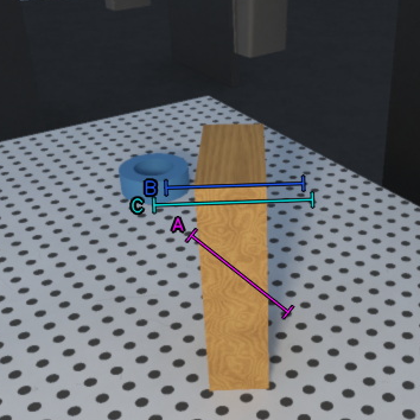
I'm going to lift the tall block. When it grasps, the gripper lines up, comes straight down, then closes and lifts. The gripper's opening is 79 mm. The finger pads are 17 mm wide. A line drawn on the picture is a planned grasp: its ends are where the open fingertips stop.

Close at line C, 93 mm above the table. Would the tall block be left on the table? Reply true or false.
false
